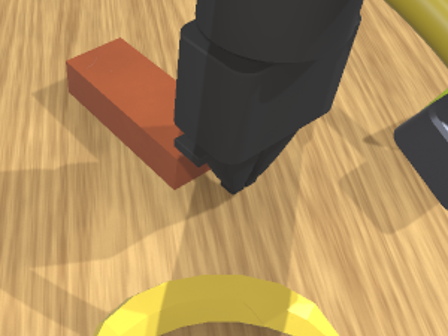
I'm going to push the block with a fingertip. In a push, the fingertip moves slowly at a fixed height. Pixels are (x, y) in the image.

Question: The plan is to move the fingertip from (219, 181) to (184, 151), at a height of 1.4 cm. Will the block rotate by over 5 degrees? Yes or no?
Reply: No
